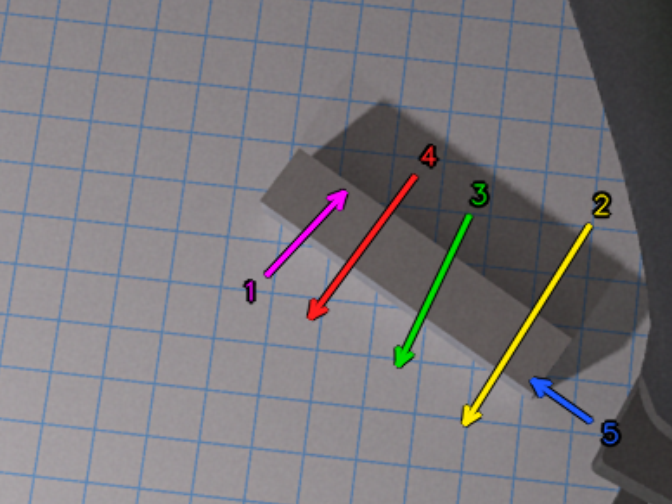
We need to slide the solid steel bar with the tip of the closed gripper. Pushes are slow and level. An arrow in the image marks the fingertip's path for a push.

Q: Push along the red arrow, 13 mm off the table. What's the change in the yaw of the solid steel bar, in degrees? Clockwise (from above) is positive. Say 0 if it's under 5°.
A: -45
